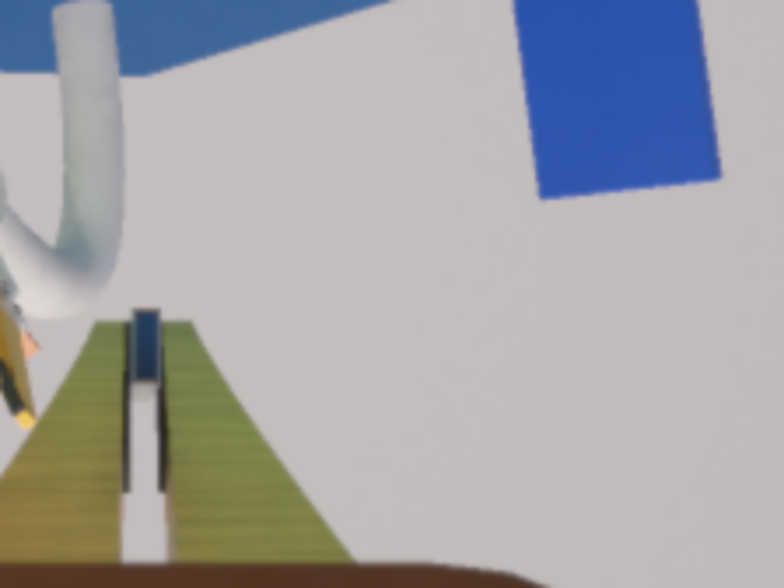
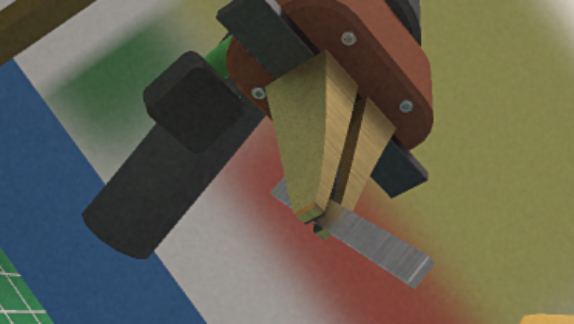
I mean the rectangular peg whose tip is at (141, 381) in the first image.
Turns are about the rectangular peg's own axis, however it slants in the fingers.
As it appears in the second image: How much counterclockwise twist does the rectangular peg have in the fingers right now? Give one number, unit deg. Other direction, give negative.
0
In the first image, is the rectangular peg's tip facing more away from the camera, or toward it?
Away
